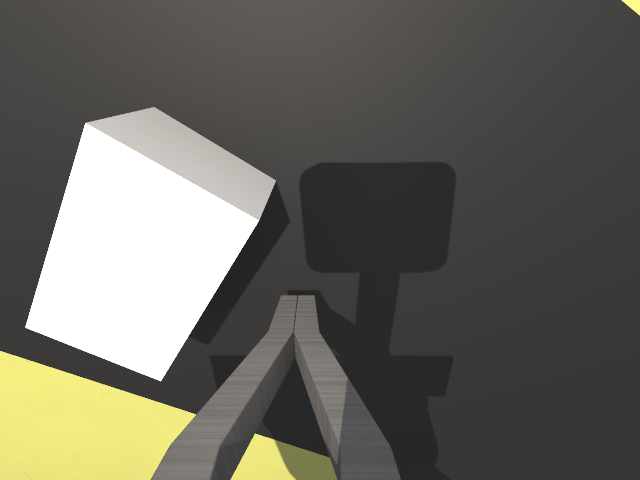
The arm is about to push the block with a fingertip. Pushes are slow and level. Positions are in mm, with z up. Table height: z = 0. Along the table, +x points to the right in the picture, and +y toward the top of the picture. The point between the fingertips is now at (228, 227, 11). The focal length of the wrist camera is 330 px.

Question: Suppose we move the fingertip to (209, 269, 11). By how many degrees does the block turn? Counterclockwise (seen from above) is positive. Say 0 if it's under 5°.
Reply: 27
